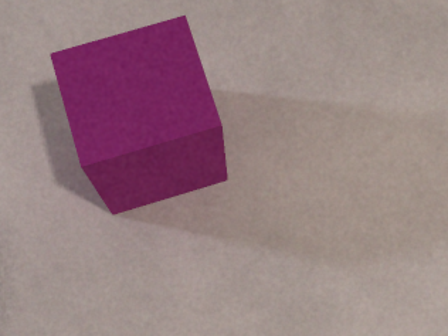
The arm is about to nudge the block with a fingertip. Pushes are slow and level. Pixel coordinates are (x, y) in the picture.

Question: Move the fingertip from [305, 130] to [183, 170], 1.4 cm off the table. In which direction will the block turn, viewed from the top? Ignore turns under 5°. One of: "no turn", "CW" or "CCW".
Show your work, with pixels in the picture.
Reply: In the picture, it goes mostly left.
The center of mass is at [146, 122]. Projected to the push's height, it's at [150, 134].
The push's line passes below the center of mass.
Pushing left, below the center of mass, turns it clockwise.
Answer: CW
